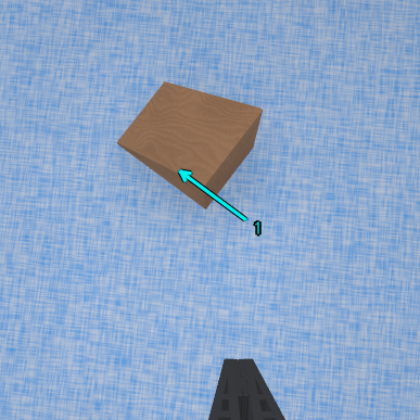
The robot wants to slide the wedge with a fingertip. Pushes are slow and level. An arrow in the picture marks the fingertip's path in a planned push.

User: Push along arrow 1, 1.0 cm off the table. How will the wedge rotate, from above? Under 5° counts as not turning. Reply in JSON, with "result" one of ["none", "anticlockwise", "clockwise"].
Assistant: {"result": "clockwise"}
